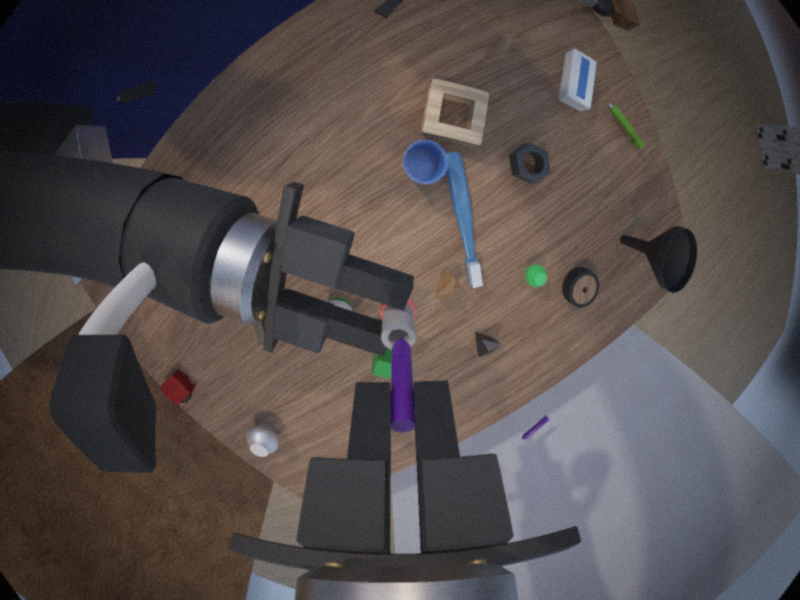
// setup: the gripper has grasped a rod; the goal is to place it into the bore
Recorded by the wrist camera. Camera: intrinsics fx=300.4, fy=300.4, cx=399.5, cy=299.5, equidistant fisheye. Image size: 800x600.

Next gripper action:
Shift the rod 1.2 mm left and 0.7 mm toward the camera. Then push it straight in.
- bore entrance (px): (398, 338)
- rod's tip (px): (401, 341)
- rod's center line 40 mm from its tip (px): (402, 410)
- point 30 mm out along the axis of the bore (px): (398, 386)
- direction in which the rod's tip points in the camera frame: [-0.01, -0.55, 0.84]
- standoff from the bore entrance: 1.3 mm
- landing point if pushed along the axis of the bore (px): (401, 339)
